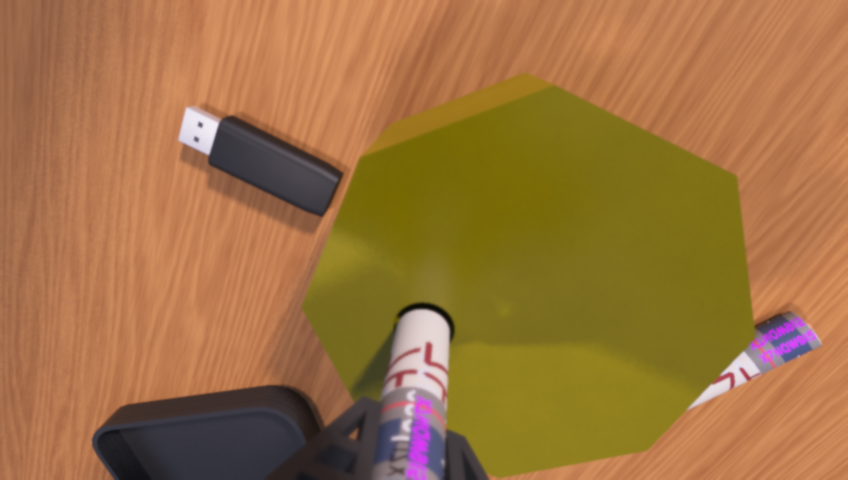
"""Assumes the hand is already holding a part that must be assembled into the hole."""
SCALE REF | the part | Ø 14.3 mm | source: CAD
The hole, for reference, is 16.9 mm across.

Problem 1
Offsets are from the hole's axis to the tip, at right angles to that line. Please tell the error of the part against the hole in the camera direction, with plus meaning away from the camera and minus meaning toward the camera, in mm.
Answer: +0.7 mm
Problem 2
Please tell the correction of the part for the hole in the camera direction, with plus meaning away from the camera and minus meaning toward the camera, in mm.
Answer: -0.7 mm
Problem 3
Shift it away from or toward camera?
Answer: Toward
